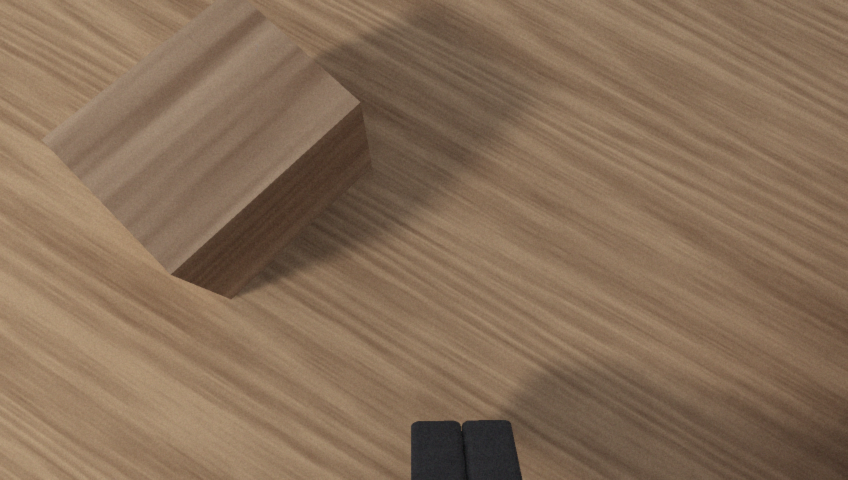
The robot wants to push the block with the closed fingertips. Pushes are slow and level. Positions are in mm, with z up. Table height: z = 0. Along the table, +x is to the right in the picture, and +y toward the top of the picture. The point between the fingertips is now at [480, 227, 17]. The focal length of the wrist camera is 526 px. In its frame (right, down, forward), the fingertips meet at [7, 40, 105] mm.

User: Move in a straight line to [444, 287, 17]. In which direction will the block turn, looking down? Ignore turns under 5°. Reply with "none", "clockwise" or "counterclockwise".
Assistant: counterclockwise

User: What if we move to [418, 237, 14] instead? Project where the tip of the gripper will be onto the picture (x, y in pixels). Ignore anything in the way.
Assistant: [157, 387]
